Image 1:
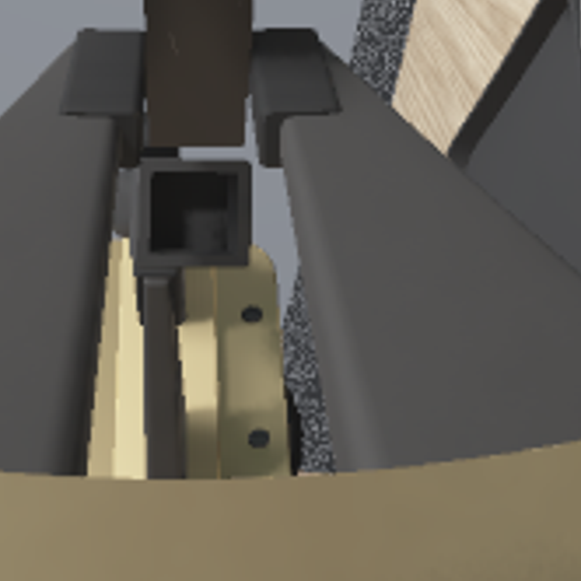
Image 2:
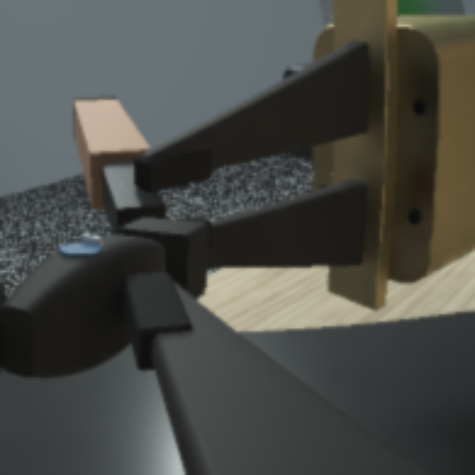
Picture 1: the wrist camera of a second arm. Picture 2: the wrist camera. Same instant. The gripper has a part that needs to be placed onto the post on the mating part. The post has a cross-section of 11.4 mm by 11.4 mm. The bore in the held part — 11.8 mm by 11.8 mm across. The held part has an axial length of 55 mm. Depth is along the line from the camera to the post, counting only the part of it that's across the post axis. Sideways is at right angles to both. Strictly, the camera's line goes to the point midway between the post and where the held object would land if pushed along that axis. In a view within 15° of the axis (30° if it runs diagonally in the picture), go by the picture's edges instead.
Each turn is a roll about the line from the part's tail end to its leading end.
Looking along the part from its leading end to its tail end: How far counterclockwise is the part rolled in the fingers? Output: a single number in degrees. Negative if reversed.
3

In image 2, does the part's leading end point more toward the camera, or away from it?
away

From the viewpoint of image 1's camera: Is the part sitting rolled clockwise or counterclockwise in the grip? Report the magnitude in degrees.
counterclockwise, 3°

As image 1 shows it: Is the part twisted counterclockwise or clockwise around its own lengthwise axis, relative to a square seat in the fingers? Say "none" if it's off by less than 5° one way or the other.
none
